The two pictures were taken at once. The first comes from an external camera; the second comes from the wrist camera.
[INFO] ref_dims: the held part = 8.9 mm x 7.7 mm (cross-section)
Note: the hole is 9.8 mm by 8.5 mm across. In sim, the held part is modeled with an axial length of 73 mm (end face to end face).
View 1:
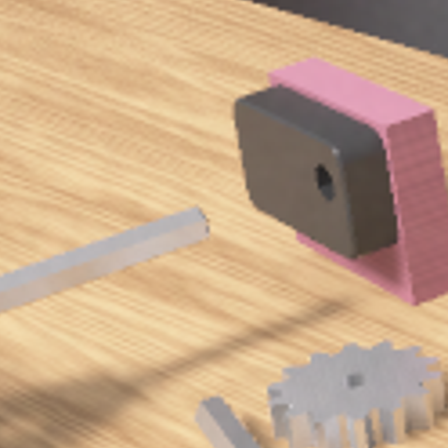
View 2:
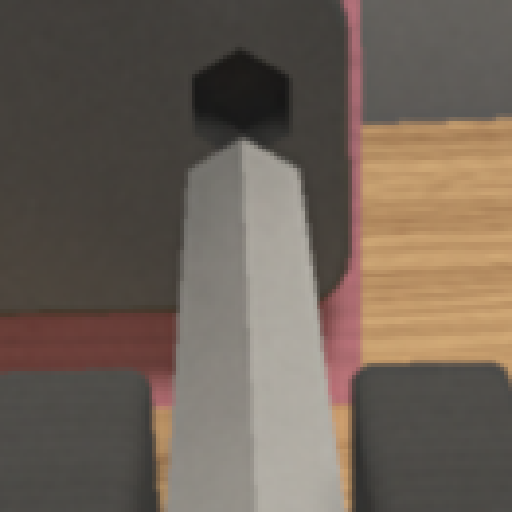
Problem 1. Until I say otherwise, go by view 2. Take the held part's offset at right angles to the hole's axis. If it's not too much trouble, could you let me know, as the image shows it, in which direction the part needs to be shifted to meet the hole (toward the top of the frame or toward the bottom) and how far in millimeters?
Toward the bottom of the frame, 0.8 mm

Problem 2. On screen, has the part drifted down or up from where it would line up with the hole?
Up

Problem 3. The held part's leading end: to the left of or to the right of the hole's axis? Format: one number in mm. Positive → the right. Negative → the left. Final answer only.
-0.1

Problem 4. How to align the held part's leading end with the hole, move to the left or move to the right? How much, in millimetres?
0.1 mm right
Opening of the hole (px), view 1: (325, 182)
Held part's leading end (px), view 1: (202, 223)
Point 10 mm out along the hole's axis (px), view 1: (287, 196)
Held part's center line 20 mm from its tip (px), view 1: (123, 251)
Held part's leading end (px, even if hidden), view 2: (244, 199)
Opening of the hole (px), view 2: (241, 105)
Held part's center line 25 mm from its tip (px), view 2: (248, 317)
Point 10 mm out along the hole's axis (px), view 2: (242, 133)
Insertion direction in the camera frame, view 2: [-0.10, -0.48, 0.87]
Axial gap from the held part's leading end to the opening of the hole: 32.4 mm
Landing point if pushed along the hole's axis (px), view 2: (240, 95)
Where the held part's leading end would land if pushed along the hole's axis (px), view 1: (324, 179)

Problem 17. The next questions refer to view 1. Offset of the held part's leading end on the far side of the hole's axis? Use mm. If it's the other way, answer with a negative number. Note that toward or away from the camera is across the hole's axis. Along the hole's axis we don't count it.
-0.3
